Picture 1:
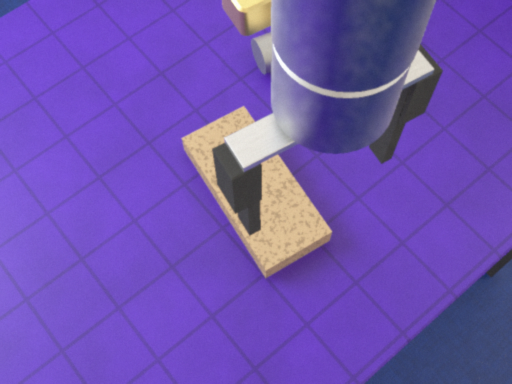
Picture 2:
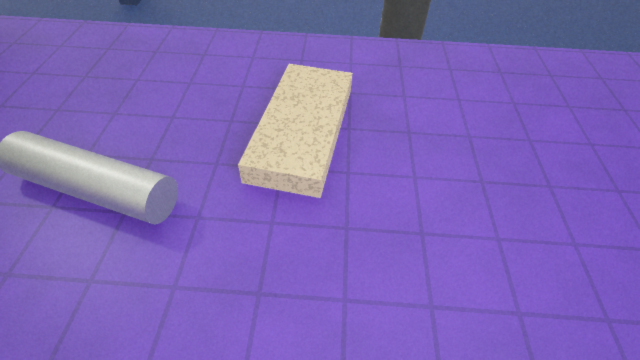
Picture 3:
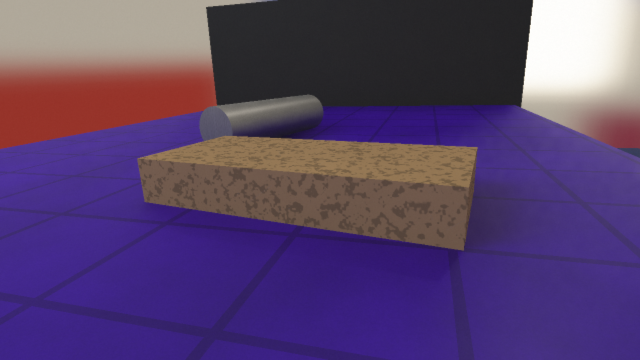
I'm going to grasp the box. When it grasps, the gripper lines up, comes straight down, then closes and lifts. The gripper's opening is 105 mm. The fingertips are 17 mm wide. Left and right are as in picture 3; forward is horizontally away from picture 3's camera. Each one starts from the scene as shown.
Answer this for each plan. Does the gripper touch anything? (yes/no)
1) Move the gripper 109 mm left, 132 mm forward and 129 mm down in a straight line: yes
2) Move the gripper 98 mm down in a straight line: no
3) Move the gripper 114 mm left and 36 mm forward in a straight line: no
